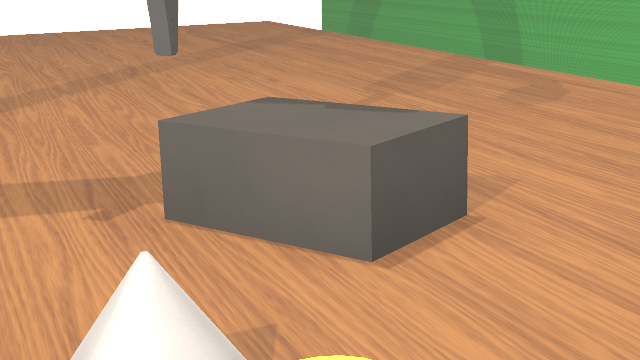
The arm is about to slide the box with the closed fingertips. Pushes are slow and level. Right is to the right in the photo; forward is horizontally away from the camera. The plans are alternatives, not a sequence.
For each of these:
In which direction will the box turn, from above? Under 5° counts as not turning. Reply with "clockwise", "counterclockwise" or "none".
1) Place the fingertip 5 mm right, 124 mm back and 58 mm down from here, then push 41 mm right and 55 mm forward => clockwise
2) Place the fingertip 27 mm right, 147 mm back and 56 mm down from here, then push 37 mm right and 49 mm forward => none
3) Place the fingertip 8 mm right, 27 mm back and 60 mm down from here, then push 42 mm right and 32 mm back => none
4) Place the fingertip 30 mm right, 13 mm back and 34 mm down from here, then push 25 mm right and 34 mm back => none
